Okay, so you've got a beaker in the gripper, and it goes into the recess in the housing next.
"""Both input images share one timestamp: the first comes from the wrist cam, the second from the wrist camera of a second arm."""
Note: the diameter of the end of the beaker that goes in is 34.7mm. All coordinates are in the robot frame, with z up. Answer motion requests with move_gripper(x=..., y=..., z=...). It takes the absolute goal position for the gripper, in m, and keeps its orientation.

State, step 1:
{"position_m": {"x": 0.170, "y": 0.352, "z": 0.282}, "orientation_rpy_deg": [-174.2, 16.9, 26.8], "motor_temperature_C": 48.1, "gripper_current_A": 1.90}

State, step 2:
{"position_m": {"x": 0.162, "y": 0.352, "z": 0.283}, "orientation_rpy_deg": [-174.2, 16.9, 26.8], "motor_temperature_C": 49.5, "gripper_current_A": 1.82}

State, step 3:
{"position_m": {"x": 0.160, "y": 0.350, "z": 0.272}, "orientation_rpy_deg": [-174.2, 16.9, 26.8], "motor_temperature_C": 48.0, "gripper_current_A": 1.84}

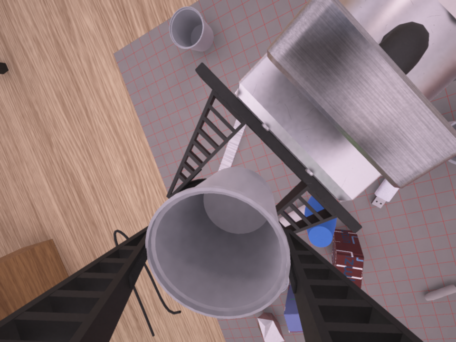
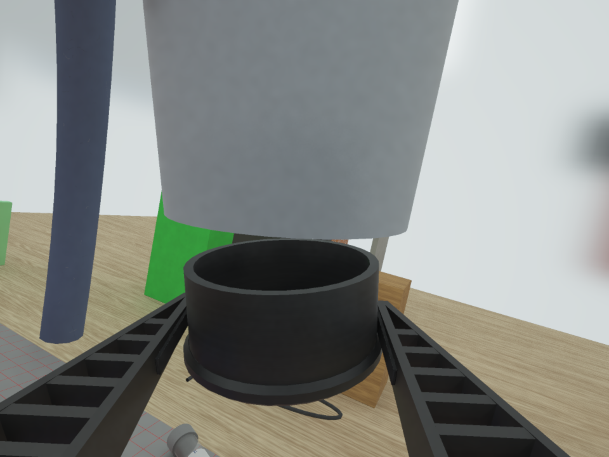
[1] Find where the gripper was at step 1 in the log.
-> {"x": 0.170, "y": 0.352, "z": 0.282}
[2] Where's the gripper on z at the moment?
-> 0.272
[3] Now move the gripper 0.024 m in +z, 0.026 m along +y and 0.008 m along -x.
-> move_gripper(x=0.152, y=0.376, z=0.296)
